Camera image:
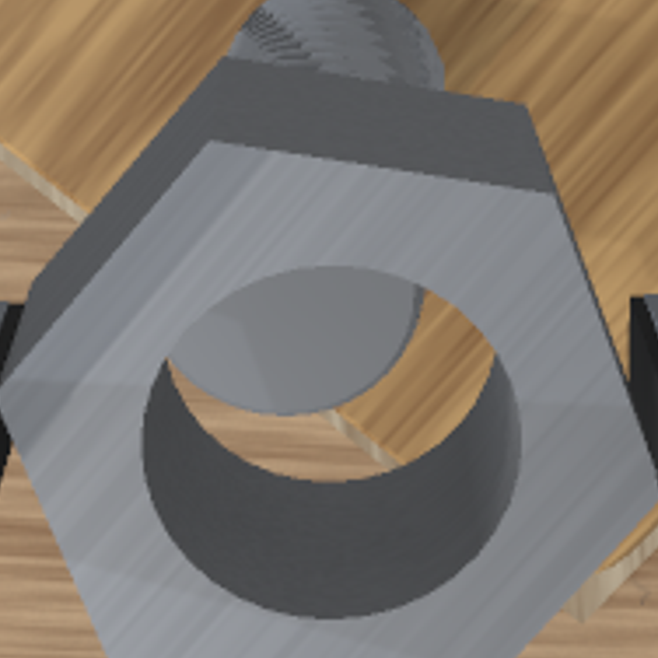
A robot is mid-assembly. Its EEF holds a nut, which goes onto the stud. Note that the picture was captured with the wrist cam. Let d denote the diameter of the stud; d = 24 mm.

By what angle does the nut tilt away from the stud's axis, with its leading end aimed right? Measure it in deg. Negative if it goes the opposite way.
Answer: -4.4
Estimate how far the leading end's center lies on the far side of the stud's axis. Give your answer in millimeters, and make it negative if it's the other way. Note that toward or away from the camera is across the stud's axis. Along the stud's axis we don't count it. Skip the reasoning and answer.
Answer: -5
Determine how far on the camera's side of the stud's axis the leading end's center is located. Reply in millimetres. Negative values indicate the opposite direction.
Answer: 5
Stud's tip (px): [280, 287]
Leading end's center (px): [330, 326]
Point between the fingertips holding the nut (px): [328, 345]
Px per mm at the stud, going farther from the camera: 11.5
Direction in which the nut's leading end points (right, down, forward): [-0.03, -0.21, 0.98]
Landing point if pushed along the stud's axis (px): [345, 249]
